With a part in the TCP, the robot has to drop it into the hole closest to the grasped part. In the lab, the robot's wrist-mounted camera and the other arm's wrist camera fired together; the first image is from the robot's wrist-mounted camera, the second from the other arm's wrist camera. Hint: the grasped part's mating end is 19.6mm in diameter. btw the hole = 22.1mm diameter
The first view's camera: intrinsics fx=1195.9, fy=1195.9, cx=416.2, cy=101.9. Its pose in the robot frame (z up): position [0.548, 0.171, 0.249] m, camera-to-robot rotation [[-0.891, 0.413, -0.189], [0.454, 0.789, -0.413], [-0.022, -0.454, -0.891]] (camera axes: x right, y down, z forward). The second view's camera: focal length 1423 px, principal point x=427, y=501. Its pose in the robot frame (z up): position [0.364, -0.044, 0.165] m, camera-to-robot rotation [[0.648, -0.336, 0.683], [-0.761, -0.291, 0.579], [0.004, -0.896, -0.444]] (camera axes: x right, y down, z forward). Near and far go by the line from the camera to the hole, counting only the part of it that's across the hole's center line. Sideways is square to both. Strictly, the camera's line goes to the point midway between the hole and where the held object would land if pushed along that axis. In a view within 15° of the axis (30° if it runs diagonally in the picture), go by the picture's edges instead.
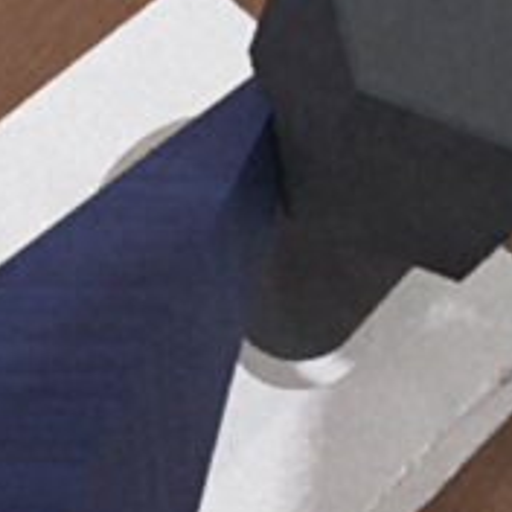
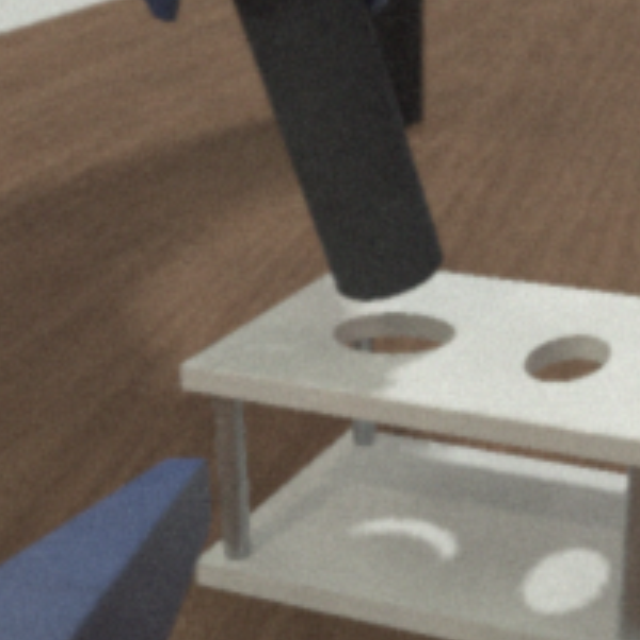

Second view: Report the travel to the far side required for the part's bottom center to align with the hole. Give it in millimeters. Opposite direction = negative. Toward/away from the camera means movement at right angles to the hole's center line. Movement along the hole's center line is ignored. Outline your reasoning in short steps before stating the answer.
The second view: bottom at x=391, y=276, hole at x=394, y=332
The first view: bottom at x=294, y=293, hole at x=300, y=314
Let g be the gap along the axis, d the offset away from the second view's camera, and s the offset to the right in the second view
s ≈ -0.4 mm
In the second view it looks 9.8 mm out along the axis: 0.94 g + 0.33 d = 9.8
In the first view it looks 3.0 mm out along the axis: 0.31 g - 0.69 d + 0.65 s = 3.0
Solving: g = 10.4 mm, d = 0.0 mm
=> 0.0

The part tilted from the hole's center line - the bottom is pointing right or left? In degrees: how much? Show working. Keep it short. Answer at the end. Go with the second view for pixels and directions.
Bottom at x=391, y=276
30 mm back along its center line: x=337, y=114
If it were straight, that would be at x=390, y=101
The difference has a component of 52.8 px left
At about 6.11 px/mm, that's 52.8 / 6.11 = 8.6 mm
Its top leans asin(8.6 / 30) = 17° that way, so its bottom points right
=> right, 17 degrees

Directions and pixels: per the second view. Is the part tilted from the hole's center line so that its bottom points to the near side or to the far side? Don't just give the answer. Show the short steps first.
If it were straight, the part would be seen about 73° from end-on
It's seen about 67° from end-on
Its top leans 73 - 67 = 6° to the near side, so its bottom points to the far side
=> far side
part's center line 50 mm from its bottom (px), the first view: x=393, y=145
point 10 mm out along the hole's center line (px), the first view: x=292, y=293
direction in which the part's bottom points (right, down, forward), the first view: [-0.29, 0.44, 0.85]
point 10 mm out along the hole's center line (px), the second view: x=393, y=278
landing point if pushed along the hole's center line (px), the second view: x=392, y=332
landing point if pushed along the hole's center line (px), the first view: x=302, y=315
